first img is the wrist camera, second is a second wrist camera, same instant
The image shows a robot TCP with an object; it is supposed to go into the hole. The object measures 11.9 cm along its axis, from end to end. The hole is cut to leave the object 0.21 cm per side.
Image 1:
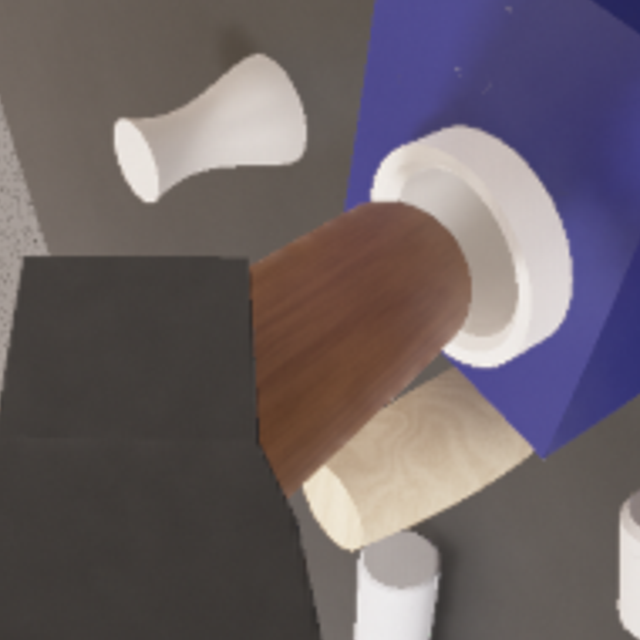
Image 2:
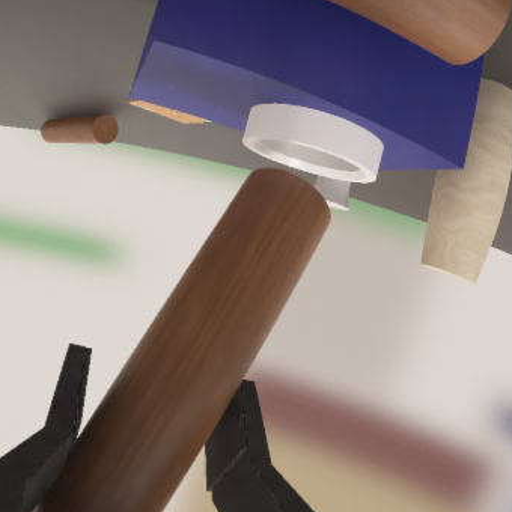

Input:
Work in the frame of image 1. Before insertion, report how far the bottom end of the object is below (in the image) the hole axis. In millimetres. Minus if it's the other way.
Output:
-0.5
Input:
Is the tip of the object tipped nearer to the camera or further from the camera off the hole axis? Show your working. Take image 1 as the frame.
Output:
If it were straight, the object would be seen about 59° from end-on
It's seen about 29° from end-on
Its tail end leans 59 - 29 = 30° nearer to the camera, so its tip points further from the camera
Answer: Further
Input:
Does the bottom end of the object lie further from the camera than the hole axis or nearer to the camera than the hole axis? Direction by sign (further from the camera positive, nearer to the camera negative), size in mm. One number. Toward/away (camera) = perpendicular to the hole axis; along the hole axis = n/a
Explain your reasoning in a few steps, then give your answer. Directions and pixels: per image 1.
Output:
Image 1: tip at [392, 281], hole at [446, 258]
Image 2: tip at [287, 201], hole at [308, 160]
Let g be the gap along the axis, d the offset away from image 1's camera, and s the offset downward in image 1
s ≈ -0.5 mm
In image 1 it looks 9.5 mm out along the axis: 0.83 g + 0.56 d = 9.5
In image 2 it looks -2.8 mm across the axis (right is positive): 0.56 d + 0.83 s = -2.8
Solving: g = 14.3 mm, d = -4.3 mm
Answer: -4.3
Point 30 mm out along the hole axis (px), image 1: [306, 327]
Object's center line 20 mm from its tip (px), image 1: [341, 320]
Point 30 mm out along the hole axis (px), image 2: [282, 255]
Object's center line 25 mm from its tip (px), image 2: [247, 268]
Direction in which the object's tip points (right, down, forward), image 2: [0.52, -0.83, 0.20]
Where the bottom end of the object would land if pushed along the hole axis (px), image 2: [300, 155]
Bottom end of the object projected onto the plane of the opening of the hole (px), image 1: [457, 249]
